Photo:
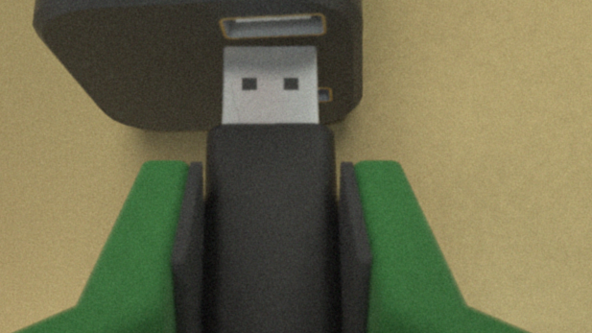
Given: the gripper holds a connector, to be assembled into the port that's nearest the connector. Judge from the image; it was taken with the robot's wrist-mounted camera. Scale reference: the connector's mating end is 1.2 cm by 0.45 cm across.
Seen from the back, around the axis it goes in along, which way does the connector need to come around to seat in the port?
Counterclockwise
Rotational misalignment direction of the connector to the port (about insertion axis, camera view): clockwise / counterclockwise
clockwise
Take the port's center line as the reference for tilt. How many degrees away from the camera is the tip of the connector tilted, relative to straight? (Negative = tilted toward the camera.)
6°
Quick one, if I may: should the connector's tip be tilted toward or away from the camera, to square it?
Toward
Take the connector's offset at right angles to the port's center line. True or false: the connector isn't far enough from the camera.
False
